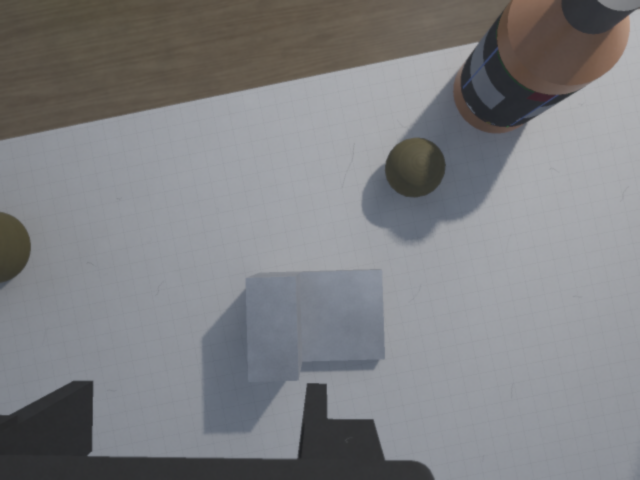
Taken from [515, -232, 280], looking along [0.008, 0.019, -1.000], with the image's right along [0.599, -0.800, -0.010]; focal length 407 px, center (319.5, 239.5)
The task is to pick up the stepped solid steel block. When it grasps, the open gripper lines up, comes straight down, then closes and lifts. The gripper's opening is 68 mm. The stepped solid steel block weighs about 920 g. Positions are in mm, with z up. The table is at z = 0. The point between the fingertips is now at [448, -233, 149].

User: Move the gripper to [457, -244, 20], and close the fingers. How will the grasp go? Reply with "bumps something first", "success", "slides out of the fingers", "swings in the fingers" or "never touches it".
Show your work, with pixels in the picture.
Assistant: Open fingertips: [232, 330] and [338, 331]
Their height above the table: 20 mm
Way in: clear.
The fingers overlap it by 29 mm from their tips.
Width at the pads: 28 mm
Once gripped, the pads press on it head-on.
Weight: about 920 g
Center of mass: [297, 319], 14 mm horizontally from the middle of where it's gripped
The pads can hold that.
Answer: success

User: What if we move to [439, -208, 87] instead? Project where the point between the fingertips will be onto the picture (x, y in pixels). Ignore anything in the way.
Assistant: [187, 344]

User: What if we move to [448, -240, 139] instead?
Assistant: [227, 417]

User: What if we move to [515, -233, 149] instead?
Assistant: [326, 247]

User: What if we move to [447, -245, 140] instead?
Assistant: [236, 429]
